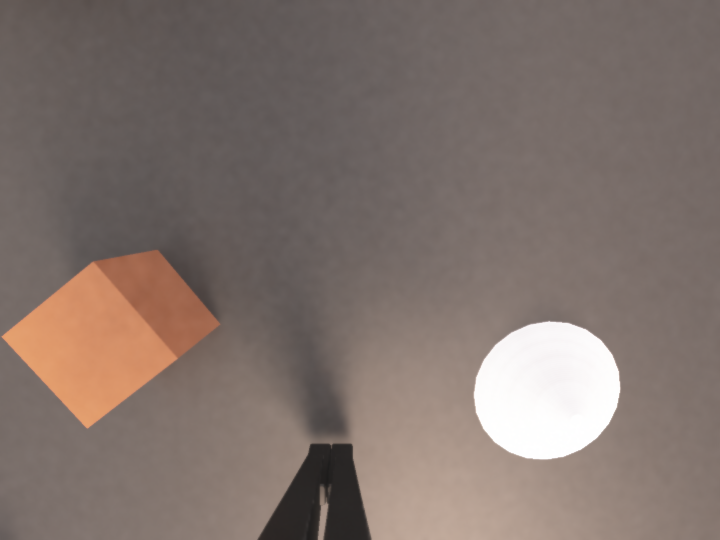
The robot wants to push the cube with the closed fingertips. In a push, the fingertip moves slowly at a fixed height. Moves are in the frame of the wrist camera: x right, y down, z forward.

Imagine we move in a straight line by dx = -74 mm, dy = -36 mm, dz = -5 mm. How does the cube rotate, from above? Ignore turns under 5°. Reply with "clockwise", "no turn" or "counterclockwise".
clockwise
